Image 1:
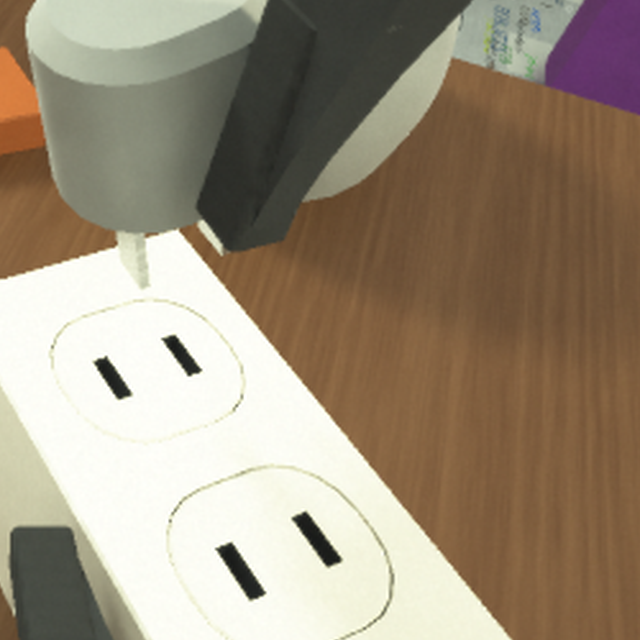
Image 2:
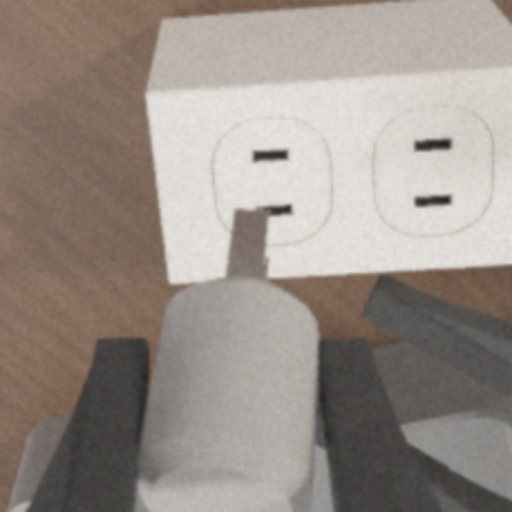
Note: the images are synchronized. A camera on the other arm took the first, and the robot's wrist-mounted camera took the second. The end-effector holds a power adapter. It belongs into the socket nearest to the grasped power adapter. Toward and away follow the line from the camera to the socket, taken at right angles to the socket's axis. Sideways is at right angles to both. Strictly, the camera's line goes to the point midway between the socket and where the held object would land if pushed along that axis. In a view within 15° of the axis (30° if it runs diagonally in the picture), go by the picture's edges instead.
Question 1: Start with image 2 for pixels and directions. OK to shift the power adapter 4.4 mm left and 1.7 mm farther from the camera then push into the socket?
Not yet. That move goes the wrong way. Tilt the power adapter's back end 7° right and 17° closer to the camera, pivoting on its tip. Roll it 4° counterclockwise, as seen from its back end. Move the power adapter 4.4 mm right and 1.7 mm farther from the camera. Then guide it straight in.
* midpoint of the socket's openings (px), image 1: (147, 366)
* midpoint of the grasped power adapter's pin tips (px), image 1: (175, 258)
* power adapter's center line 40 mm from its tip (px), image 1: (155, 41)
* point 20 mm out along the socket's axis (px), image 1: (182, 283)
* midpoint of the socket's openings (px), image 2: (272, 183)
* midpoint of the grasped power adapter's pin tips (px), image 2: (252, 233)
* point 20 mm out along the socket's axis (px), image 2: (277, 241)
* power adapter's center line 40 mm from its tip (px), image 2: (227, 454)
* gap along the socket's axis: 20.0 mm
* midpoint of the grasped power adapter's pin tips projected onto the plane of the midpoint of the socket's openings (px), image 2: (250, 176)
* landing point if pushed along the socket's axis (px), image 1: (142, 341)

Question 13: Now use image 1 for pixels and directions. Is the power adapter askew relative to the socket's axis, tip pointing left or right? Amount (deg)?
right, 16°

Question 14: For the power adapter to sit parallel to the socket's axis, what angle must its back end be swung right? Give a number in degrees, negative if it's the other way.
16
